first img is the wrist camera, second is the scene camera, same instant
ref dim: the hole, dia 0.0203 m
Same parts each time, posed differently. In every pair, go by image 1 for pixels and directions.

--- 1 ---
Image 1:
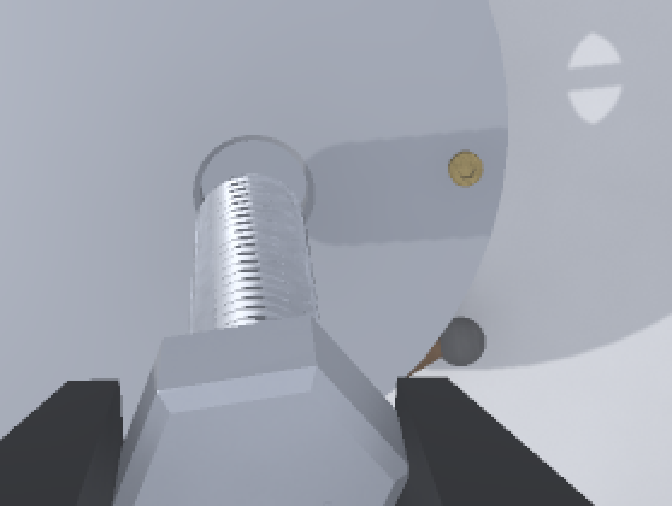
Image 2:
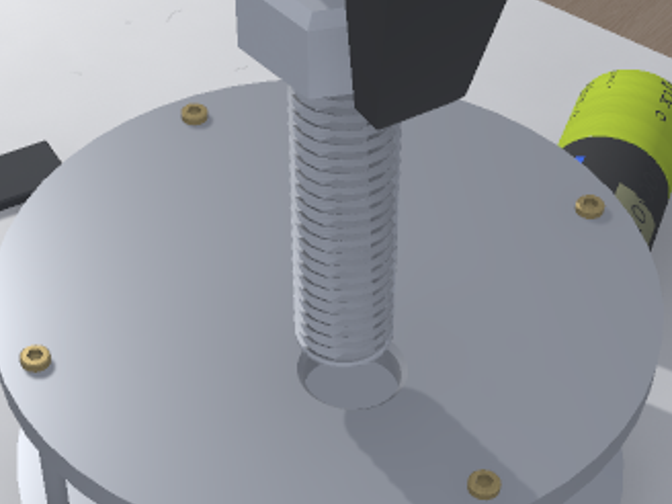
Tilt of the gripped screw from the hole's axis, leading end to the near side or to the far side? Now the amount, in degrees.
Near side, 3°
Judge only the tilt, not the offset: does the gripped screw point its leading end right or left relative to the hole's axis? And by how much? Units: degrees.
Left, 1°
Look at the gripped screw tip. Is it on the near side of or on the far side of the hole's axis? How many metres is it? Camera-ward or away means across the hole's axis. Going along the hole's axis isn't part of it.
Far side, 0.0022 m

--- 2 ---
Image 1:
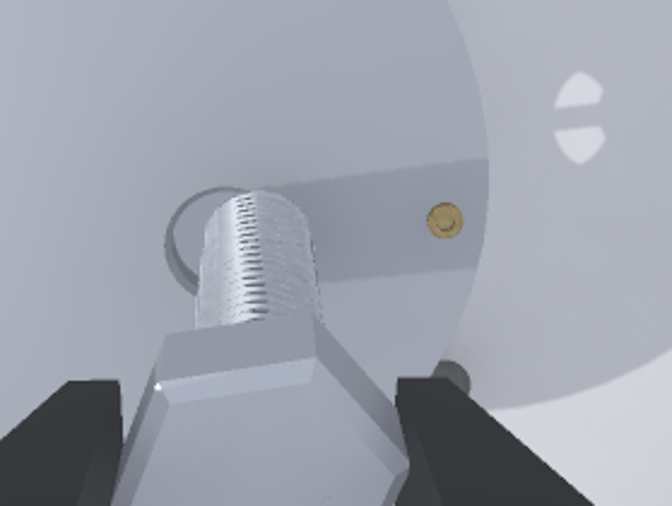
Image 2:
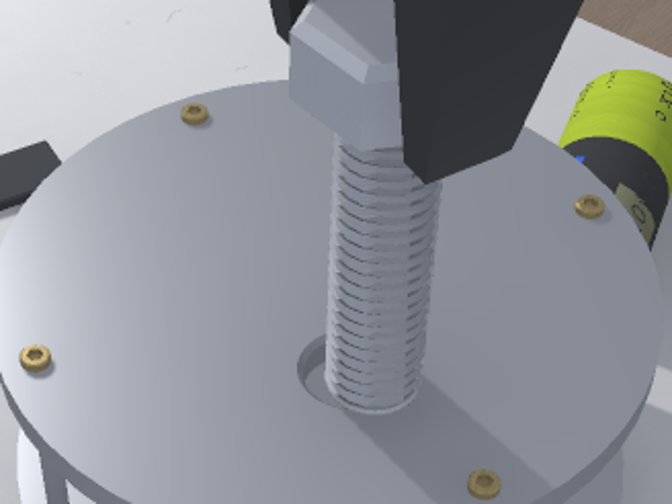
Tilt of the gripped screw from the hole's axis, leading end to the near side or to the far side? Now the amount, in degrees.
0°
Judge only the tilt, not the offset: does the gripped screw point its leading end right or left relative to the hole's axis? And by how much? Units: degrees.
0°
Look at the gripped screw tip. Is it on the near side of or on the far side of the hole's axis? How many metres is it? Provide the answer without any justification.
Near side, 0.0016 m

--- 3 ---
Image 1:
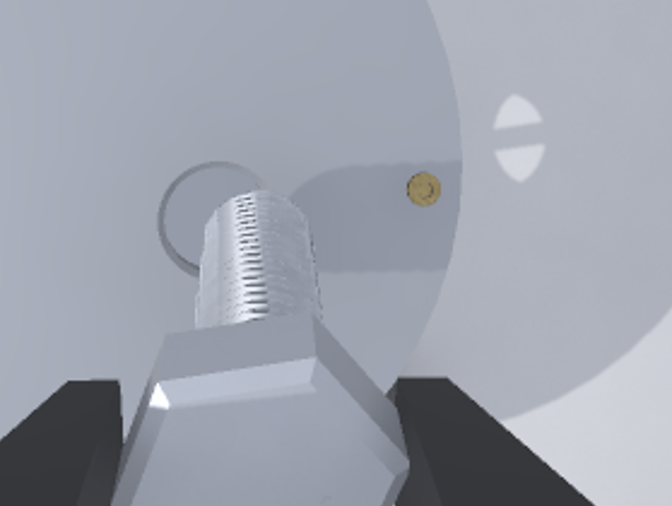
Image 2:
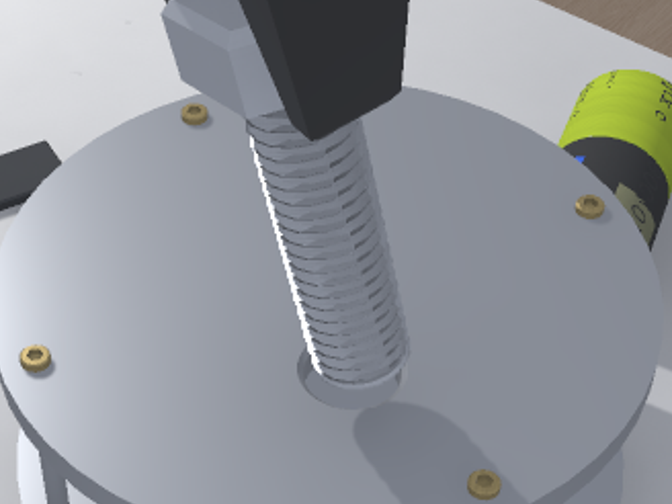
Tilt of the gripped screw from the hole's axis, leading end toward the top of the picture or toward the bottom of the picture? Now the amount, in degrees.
Up, 10°
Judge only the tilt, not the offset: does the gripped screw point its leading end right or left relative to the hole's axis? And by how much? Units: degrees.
Right, 7°
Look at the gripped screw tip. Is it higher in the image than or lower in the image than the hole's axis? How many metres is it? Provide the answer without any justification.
Lower, 0.0020 m

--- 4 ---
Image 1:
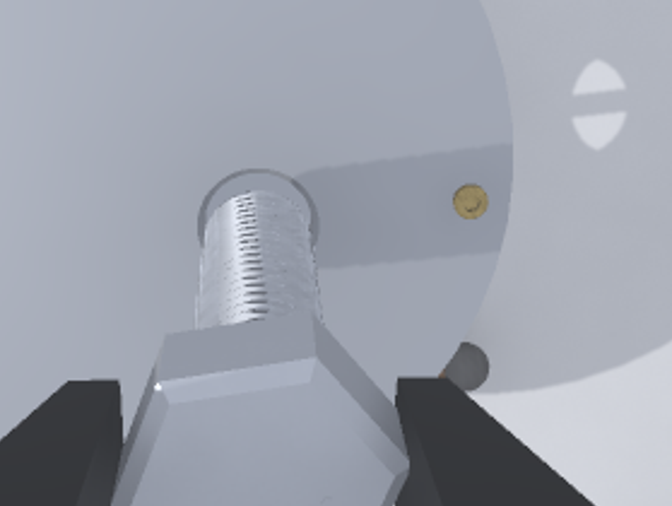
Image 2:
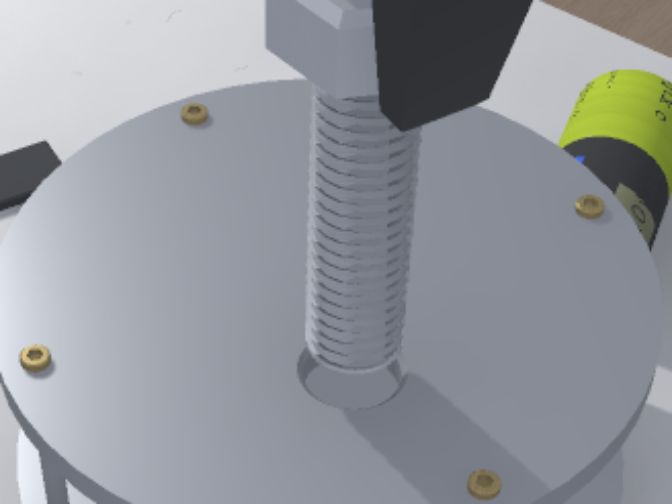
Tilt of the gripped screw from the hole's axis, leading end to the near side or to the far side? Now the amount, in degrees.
0°
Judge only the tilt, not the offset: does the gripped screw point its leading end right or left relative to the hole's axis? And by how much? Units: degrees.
0°
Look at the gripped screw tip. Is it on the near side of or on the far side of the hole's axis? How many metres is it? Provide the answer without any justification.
0.0000 m

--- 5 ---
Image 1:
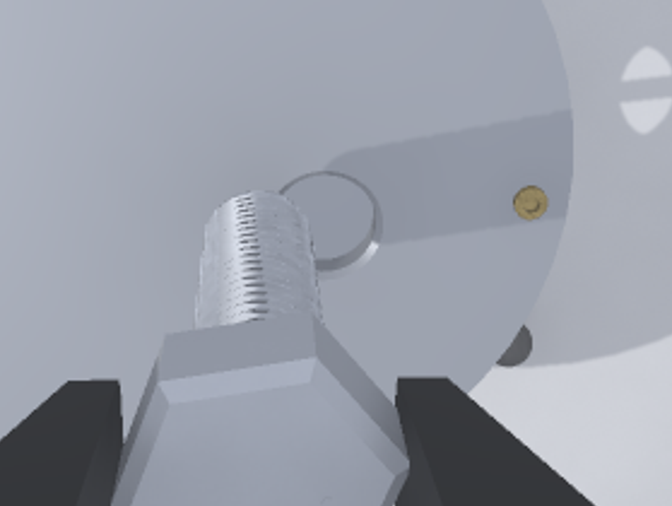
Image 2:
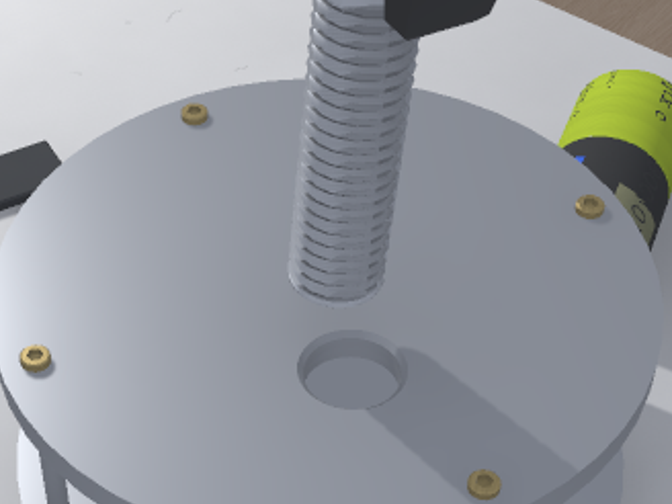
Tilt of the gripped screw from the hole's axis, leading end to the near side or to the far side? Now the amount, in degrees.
Far side, 4°
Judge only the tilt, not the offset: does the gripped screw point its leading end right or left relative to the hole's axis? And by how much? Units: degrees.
0°
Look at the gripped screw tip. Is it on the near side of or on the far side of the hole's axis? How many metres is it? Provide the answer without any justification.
Near side, 0.0040 m

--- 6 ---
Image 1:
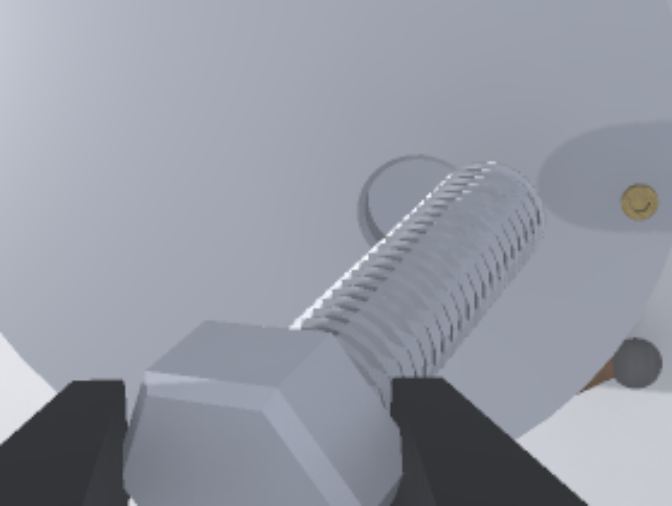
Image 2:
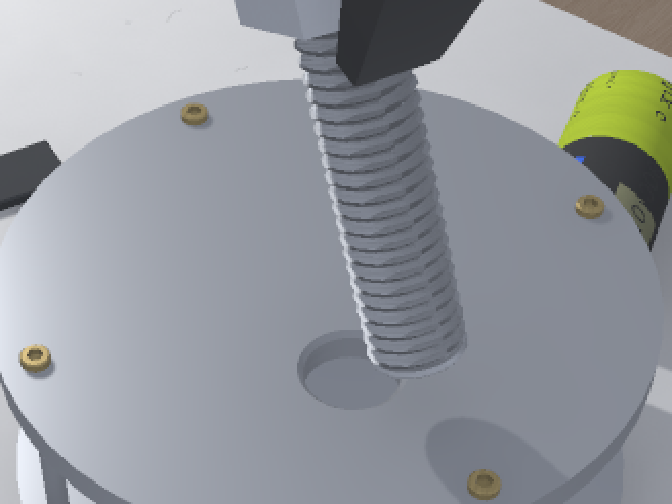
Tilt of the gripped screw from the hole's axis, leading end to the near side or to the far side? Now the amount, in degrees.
Near side, 6°
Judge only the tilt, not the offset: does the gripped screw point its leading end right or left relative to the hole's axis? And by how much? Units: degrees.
Right, 19°
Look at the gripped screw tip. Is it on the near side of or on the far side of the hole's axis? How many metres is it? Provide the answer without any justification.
Near side, 0.0072 m
